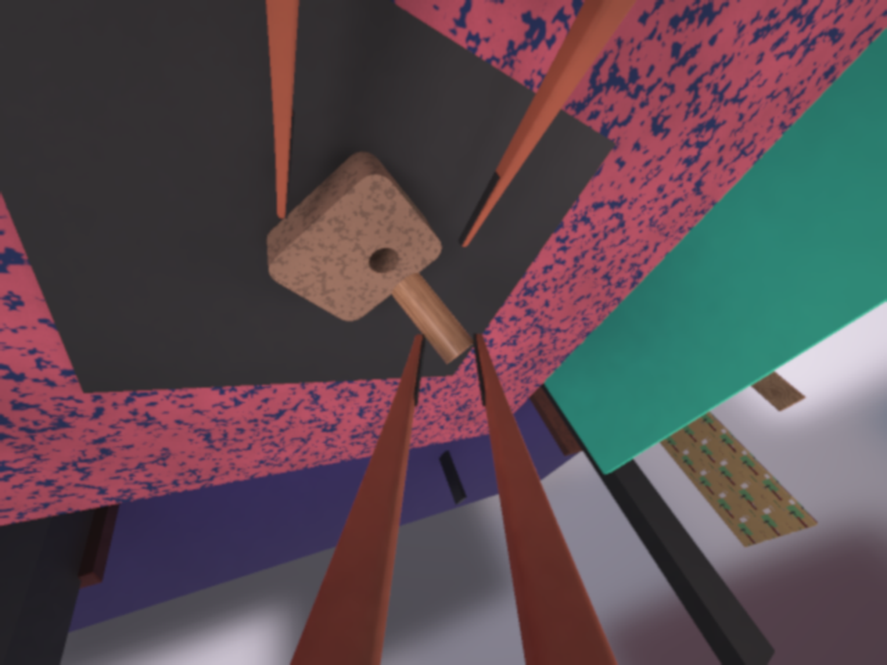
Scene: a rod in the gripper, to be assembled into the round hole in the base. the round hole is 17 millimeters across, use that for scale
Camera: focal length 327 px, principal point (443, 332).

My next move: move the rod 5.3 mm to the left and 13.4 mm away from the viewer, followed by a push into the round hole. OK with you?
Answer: No. Tilt the rod's rear end 14° to the left and 29° toward the viewer, pivoting on its leading end. Then make that move, and guide it straight in.
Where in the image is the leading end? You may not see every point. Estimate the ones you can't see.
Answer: (405, 284)
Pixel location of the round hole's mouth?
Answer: (384, 261)
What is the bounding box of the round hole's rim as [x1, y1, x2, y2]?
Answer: [369, 248, 399, 273]
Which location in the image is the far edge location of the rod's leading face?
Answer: (405, 290)
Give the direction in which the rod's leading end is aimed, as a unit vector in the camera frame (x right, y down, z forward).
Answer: [-0.62, -0.78, 0.11]
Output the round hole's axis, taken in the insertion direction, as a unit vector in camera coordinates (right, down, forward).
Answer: [-0.36, -0.72, 0.59]
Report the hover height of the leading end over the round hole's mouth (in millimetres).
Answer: 37.6
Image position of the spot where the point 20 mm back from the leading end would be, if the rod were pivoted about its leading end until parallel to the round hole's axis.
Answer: (419, 314)
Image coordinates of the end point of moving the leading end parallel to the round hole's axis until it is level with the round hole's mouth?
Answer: (385, 238)
